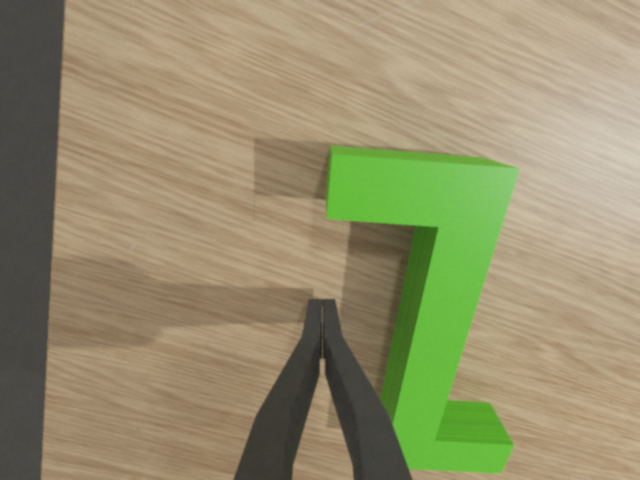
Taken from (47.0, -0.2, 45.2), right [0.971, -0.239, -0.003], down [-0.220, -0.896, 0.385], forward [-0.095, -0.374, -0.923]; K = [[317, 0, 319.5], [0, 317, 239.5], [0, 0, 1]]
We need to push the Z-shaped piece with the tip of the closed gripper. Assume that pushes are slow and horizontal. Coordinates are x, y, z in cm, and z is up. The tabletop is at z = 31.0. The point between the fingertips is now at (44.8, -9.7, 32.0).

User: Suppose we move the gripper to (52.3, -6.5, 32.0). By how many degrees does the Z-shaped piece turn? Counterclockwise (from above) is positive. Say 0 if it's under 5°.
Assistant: -15

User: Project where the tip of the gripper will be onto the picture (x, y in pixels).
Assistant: (469, 225)

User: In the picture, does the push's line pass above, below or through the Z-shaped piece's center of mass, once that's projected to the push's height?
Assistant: Above it
